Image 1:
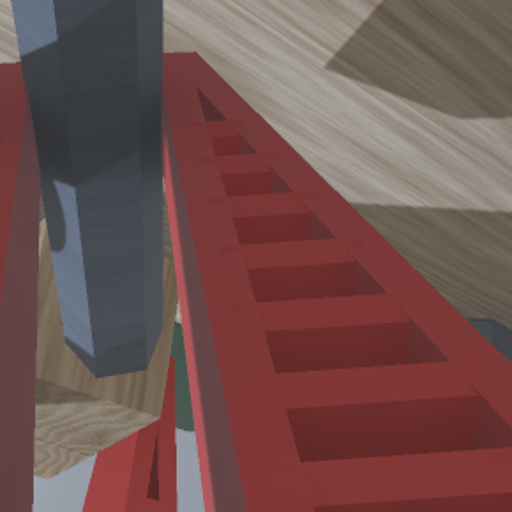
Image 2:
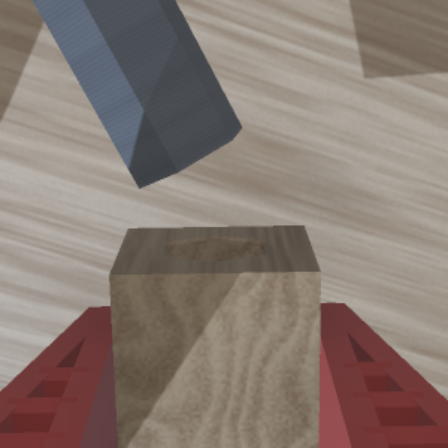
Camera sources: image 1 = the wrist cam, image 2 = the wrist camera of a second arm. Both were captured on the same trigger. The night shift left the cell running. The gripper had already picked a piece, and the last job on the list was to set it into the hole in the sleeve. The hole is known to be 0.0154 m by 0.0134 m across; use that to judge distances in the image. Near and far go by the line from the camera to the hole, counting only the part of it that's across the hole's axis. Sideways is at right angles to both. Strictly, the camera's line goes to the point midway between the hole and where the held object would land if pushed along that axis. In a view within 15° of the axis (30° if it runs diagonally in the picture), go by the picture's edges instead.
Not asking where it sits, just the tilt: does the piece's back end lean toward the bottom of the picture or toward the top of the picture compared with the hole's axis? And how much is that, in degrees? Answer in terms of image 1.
up, 21 deg
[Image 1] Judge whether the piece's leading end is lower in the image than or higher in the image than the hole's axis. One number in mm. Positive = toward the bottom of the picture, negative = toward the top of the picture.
3.6
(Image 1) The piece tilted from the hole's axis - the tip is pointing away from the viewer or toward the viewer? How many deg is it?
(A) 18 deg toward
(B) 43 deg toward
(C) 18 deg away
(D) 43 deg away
C
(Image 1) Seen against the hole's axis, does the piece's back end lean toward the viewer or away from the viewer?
toward
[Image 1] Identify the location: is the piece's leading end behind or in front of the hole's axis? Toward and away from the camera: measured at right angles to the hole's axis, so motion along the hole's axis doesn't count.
in front
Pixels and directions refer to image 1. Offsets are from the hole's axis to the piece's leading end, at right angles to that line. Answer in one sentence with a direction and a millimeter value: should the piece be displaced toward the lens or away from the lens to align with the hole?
It should be displaced 8.6 mm away from the lens.
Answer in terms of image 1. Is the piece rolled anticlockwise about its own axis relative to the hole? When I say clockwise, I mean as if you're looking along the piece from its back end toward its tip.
no
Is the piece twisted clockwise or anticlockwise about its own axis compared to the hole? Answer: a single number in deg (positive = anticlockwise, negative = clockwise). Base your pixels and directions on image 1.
-11
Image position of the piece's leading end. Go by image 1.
(114, 334)
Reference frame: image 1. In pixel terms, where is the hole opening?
(103, 314)
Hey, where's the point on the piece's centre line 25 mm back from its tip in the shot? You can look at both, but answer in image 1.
(108, 257)
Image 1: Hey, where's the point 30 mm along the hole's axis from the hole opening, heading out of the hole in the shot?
(189, 249)
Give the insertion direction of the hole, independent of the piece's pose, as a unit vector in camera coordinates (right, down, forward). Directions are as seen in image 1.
[-0.45, 0.42, 0.79]
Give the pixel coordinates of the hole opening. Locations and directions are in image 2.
(215, 247)
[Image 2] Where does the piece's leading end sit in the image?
(191, 157)
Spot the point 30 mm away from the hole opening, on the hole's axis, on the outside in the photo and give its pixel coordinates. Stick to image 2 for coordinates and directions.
(211, 14)
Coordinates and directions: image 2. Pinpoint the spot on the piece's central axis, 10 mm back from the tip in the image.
(151, 84)
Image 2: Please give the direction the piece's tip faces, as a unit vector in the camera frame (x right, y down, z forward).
[0.48, 0.84, 0.28]
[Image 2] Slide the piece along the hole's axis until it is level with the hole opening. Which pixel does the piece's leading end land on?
(194, 263)
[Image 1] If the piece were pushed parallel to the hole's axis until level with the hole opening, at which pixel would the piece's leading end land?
(79, 359)
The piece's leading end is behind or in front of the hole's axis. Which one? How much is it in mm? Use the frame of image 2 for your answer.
in front, 8.8 mm
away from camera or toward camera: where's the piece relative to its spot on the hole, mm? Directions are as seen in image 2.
toward camera, 8.8 mm
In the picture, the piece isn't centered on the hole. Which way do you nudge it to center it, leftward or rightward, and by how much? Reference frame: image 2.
Rightward, 2.8 mm
